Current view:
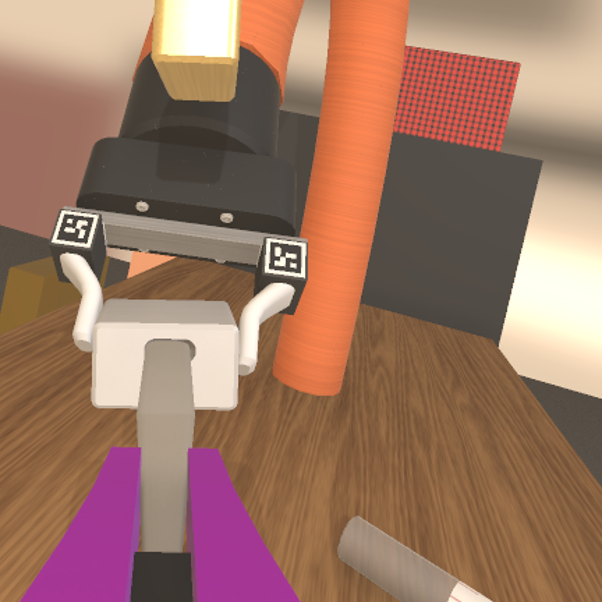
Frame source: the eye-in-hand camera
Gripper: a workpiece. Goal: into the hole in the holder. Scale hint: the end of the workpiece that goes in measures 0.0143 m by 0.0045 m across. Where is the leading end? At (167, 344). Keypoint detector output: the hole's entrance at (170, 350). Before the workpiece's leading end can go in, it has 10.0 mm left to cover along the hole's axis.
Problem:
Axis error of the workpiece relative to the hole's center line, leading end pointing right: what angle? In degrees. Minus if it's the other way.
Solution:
0

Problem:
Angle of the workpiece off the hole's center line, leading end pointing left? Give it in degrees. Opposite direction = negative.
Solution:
0

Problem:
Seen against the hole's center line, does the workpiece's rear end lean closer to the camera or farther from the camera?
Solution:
farther

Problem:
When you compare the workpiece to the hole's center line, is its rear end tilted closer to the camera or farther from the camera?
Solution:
farther

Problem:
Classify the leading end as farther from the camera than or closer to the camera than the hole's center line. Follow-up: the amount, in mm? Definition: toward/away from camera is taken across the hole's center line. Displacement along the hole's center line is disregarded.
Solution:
closer, 5 mm

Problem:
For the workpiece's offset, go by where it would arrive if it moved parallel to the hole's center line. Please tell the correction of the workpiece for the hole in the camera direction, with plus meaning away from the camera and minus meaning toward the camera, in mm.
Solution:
+5 mm
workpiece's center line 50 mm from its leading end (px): (165, 413)
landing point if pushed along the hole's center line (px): (167, 335)
